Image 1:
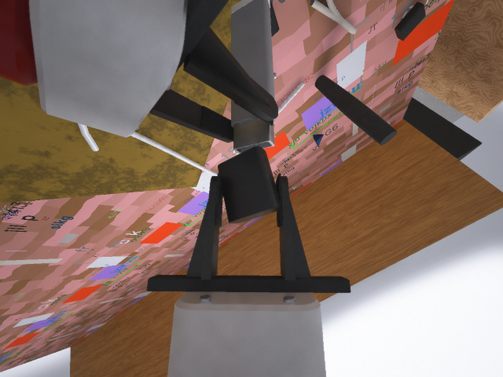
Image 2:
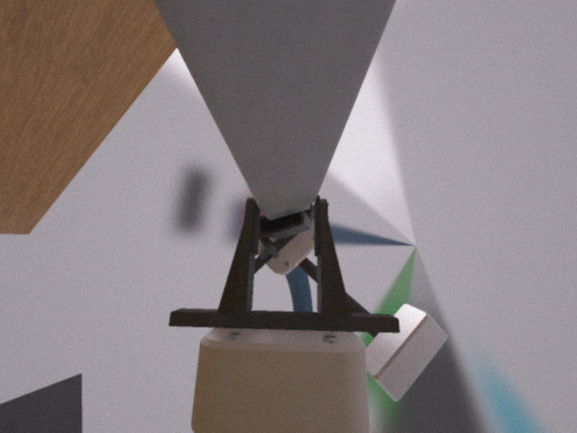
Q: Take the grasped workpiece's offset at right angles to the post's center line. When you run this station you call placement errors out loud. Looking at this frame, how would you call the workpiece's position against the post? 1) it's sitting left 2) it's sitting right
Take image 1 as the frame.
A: 1

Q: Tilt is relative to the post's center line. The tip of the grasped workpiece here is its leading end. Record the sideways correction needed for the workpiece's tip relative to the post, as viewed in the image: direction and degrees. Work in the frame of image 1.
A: Right, 12°

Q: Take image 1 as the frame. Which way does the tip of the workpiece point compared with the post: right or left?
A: Left

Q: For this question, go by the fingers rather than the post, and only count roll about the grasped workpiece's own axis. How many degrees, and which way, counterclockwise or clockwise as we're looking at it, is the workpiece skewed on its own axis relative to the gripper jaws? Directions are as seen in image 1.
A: 28 degrees counterclockwise

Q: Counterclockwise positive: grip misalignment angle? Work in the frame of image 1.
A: +28°

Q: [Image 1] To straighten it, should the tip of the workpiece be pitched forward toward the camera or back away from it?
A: The tip should be pitched forward toward the camera.

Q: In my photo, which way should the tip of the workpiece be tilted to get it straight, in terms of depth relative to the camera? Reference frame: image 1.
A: Toward the camera
